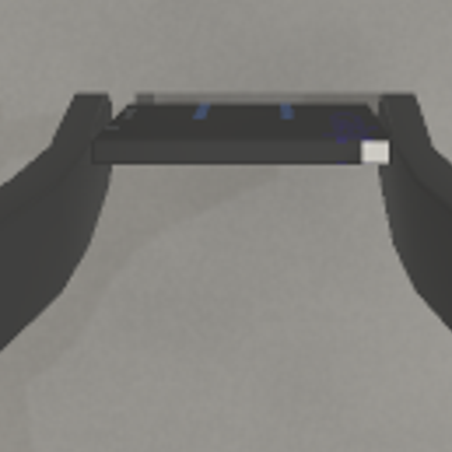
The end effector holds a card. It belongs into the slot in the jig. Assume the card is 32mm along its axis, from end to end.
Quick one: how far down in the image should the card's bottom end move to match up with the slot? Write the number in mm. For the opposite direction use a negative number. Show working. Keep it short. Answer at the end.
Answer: Leading end at (248, 114), slot at (258, 110)
Gap along the axis ≈ 2.5 mm
Pushed straight in, it lands at (250, 111)
Its miss has a component of 1.3 px down in the image
Scale that way ≈ 9.82 px/mm
Offset = 1.3 / 9.82 = 0.1 mm
Answer: -0.1

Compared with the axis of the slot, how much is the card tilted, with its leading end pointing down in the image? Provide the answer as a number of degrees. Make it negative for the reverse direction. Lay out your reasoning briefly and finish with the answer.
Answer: Leading end at (248, 114)
30 mm back along its center line: (242, 149)
If it were straight, that would be at (213, 156)
The difference has a component of 7.0 px up in the image
At about 12.25 px/mm, that's 7.0 / 12.25 = 0.6 mm
Its tail end leans asin(0.6 / 30) = 1° that way, so its leading end points down in the image
Answer: 1

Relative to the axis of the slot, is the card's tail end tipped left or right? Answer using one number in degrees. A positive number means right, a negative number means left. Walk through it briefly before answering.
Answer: Leading end at (248, 114)
30 mm back along its center line: (242, 149)
If it were straight, that would be at (213, 156)
The difference has a component of 28.5 px right
At about 12.18 px/mm, that's 28.5 / 12.18 = 2.3 mm
Its tail end leans asin(2.3 / 30) = 4° that way, so its leading end points left
Answer: 4
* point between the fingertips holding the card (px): (245, 132)
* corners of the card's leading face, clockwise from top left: (128, 103), (367, 103), (367, 124), (128, 124)
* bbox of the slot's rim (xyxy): [134, 91, 383, 128]
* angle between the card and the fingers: 10 degrees
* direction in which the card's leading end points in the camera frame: [0.00, 0.02, 1.00]
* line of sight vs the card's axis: 6 degrees
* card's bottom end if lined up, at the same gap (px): (255, 112)
